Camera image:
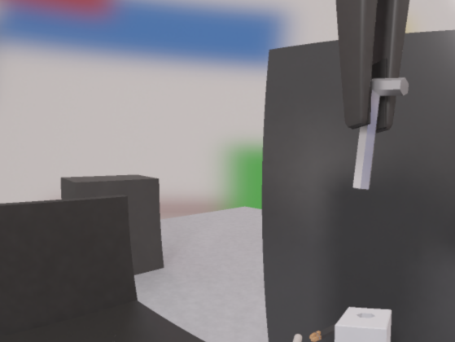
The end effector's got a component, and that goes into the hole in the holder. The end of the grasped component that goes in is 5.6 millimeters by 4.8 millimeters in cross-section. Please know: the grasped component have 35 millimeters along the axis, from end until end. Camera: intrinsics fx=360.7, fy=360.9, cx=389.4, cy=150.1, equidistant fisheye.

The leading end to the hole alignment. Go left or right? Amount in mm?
3 mm right
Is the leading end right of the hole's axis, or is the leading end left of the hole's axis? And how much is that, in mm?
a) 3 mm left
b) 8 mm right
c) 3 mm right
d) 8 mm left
a
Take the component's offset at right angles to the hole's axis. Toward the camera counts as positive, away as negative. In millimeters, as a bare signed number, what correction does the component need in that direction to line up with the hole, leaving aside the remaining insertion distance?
-3
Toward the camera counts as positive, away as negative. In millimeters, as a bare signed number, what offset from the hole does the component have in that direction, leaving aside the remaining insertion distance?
3
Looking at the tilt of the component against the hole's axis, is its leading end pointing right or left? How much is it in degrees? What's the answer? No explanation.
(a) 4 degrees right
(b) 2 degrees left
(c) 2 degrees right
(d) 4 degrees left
d
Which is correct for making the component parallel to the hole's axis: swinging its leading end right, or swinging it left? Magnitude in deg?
4 degrees right
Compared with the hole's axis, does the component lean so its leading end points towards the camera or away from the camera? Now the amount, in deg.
9 degrees away
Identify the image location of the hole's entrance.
(365, 315)
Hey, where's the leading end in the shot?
(361, 189)
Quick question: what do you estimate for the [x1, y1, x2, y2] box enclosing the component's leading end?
[353, 187, 369, 190]
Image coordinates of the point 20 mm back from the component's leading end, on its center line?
(368, 125)
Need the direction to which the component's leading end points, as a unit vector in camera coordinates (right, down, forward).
[-0.12, 0.99, -0.03]
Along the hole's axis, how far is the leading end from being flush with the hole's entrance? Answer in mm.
41 mm
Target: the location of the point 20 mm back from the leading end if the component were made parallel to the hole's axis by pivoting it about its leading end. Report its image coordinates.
(363, 127)
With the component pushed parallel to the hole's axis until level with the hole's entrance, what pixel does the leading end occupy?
(356, 317)
